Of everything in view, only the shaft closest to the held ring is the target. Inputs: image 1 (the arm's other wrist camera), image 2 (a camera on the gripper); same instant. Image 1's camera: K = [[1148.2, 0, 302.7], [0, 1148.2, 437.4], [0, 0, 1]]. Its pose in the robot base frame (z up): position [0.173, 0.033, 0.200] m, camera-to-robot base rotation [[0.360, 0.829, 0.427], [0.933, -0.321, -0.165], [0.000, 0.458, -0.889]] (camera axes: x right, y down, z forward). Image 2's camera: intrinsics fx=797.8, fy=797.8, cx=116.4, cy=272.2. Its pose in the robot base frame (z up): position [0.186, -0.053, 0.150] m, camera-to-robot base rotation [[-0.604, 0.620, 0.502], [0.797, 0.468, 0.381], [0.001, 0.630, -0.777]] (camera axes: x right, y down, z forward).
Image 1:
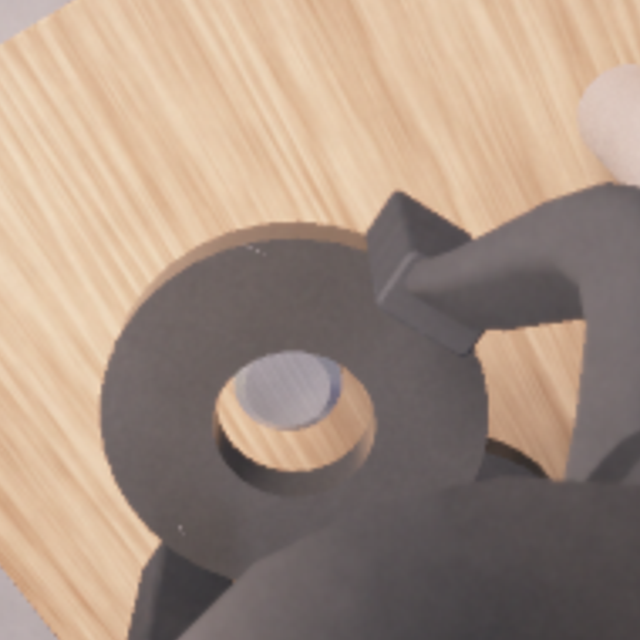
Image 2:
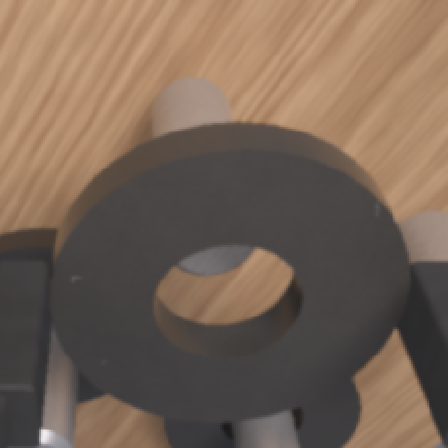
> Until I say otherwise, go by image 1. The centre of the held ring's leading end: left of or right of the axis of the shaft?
Right

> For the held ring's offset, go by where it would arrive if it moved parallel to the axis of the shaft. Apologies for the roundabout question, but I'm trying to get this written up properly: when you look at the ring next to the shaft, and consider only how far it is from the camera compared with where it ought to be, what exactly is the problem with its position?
It's too close to the camera

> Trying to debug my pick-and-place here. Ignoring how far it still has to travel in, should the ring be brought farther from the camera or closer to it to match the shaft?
Farther
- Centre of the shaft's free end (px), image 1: (287, 388)
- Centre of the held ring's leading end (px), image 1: (294, 402)
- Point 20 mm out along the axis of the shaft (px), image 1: (285, 452)
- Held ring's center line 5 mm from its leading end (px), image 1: (294, 418)
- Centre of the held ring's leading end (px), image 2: (222, 272)
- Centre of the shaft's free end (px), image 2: (210, 244)
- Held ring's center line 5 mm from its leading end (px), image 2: (225, 293)
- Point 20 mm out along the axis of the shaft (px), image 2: (223, 329)
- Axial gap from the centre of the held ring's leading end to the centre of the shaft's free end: 7 mm
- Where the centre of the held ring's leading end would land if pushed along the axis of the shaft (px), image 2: (218, 246)
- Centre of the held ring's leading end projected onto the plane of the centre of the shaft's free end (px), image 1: (294, 383)
